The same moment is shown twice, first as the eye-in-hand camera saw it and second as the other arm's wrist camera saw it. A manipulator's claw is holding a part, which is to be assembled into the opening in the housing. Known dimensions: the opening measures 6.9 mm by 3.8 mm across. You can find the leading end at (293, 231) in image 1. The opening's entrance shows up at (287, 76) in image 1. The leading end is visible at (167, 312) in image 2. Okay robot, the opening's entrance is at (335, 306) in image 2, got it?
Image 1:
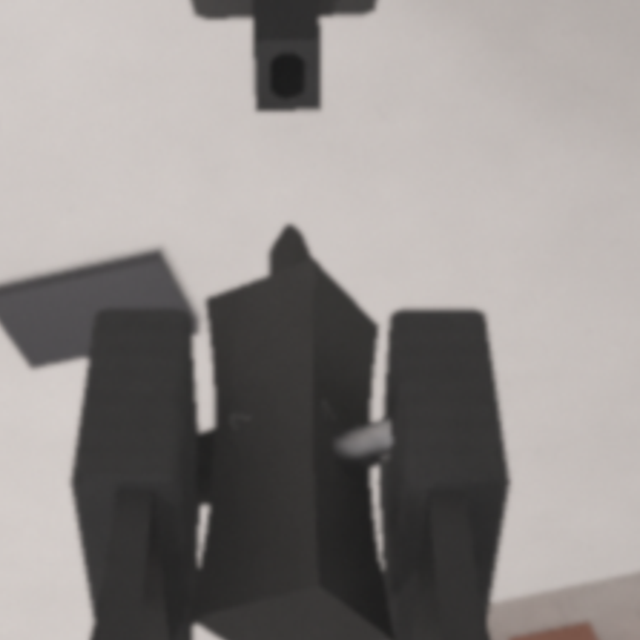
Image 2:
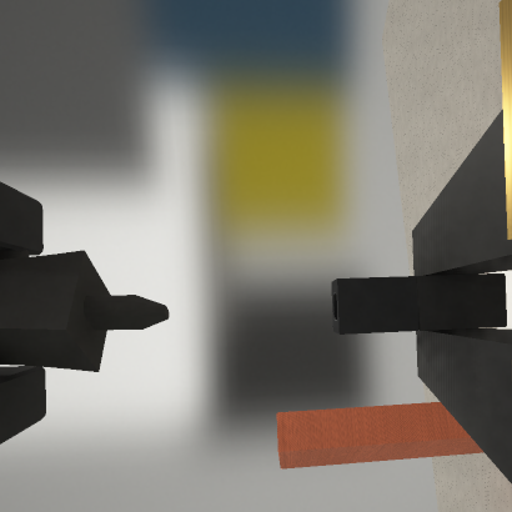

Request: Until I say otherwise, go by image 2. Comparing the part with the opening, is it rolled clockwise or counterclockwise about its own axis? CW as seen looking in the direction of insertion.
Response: Counterclockwise
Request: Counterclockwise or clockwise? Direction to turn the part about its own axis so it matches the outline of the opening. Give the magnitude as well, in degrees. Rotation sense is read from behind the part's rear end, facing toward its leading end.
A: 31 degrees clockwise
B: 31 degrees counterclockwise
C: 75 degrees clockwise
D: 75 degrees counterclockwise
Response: A
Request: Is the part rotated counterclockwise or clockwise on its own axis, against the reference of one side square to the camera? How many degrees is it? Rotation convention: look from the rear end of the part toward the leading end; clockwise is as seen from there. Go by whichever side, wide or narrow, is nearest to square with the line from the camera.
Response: 30 degrees counterclockwise
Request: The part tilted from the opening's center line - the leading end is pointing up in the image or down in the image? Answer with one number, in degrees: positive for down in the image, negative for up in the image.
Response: 2
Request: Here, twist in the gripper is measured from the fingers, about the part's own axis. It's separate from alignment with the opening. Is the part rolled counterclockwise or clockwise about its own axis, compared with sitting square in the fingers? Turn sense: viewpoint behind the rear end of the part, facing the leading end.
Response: Counterclockwise
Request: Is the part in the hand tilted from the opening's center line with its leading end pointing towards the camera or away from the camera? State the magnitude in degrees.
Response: 4 degrees towards
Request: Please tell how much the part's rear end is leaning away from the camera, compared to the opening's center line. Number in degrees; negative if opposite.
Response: 4
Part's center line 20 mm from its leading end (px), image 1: (293, 401)
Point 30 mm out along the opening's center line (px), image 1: (296, 279)
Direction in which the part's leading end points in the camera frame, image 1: [0.00, -0.75, 0.66]
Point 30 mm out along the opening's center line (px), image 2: (116, 315)
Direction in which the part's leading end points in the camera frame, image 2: [1.00, -0.01, 0.10]
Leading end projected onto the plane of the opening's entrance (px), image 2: (334, 305)
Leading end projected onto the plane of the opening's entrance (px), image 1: (286, 78)
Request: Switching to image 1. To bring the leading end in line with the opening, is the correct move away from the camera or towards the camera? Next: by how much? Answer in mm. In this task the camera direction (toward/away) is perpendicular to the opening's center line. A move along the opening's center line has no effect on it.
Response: 0 mm
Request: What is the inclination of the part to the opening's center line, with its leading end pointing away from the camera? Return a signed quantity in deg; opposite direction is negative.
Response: -3
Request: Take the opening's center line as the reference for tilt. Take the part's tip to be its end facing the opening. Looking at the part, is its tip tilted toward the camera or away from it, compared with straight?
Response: toward
